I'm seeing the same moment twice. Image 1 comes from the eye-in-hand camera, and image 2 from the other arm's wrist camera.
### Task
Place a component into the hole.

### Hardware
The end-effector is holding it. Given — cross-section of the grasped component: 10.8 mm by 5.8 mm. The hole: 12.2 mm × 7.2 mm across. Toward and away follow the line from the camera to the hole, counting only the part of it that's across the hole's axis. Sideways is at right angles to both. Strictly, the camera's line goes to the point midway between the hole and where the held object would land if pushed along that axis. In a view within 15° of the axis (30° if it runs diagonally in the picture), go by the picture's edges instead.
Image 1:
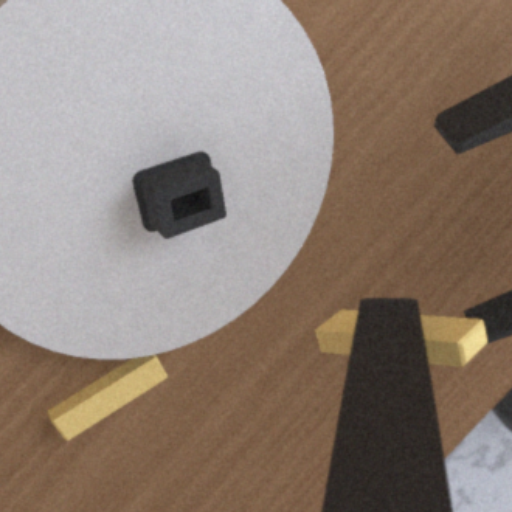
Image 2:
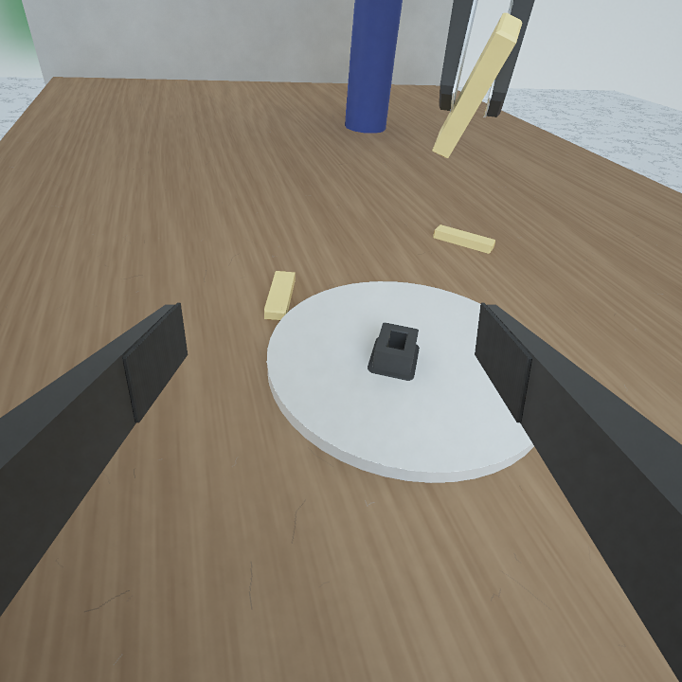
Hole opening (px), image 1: (191, 205)
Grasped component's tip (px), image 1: (329, 330)
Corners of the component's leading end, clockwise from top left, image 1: (315, 331), (338, 313), (342, 329), (319, 347)
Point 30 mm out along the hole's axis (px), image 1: (240, 247)
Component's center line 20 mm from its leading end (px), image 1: (397, 336)
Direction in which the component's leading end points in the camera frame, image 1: [-0.80, -0.10, 0.59]
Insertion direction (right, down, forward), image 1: [-0.58, -0.52, 0.63]
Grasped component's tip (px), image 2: (442, 146)
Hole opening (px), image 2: (397, 339)
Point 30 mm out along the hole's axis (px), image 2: (408, 279)
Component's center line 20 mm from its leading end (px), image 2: (472, 93)
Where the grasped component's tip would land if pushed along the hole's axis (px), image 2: (405, 337)
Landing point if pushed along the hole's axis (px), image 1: (181, 198)

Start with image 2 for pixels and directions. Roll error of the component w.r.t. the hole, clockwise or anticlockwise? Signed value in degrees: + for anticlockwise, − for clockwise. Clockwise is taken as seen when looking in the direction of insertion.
-2

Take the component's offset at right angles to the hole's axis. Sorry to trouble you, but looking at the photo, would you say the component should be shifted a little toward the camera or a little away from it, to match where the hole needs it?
toward

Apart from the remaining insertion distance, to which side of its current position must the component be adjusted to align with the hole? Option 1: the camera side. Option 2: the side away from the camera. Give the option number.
1

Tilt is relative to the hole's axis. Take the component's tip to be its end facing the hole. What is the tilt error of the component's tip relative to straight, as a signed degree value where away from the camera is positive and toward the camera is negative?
+23°

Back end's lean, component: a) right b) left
a

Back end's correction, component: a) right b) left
b

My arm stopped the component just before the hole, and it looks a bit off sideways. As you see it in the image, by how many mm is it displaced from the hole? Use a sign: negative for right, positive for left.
-3 mm
